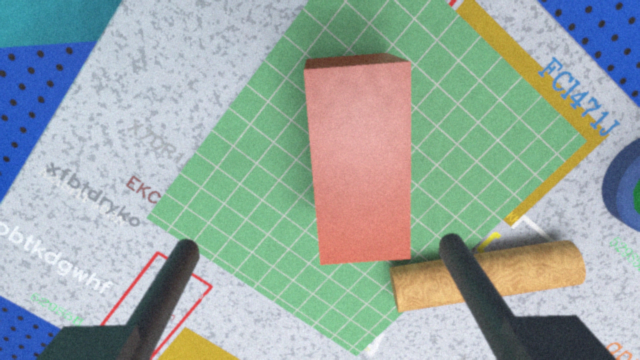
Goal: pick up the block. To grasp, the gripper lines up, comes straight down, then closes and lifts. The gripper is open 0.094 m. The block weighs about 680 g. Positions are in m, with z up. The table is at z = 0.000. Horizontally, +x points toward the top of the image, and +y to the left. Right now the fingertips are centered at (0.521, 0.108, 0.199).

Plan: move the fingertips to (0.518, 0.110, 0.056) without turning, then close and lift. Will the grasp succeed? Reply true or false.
false
